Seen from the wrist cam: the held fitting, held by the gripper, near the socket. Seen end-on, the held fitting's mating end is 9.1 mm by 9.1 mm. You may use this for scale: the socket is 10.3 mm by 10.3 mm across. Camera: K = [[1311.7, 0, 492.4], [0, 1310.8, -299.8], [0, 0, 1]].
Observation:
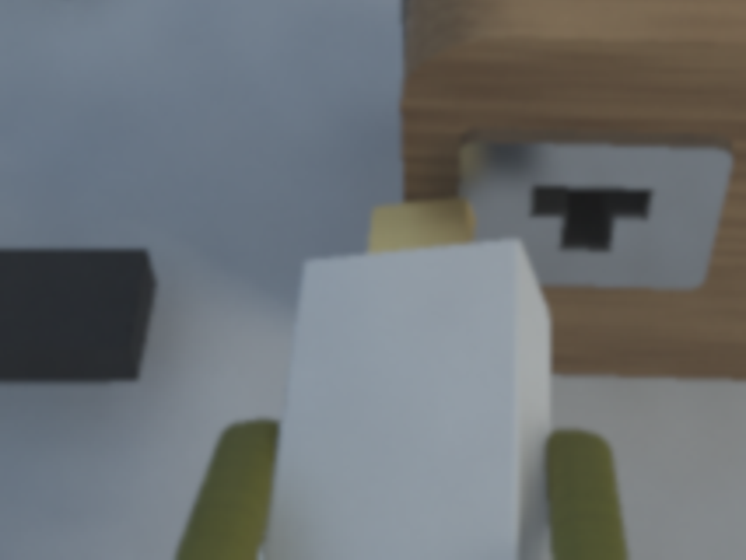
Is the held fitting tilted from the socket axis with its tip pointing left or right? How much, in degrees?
0.0°
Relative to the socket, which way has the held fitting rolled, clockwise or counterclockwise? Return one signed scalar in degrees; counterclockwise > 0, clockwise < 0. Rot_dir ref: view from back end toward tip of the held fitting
14.0
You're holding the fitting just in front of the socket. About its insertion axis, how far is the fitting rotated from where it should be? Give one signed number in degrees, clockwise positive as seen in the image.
-14.0°
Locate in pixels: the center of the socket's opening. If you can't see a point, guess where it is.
(588, 219)
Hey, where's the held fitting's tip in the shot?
(432, 226)
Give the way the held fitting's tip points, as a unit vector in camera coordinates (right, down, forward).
[0.02, -0.61, 0.79]
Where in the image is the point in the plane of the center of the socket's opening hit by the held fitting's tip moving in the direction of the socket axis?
(433, 214)
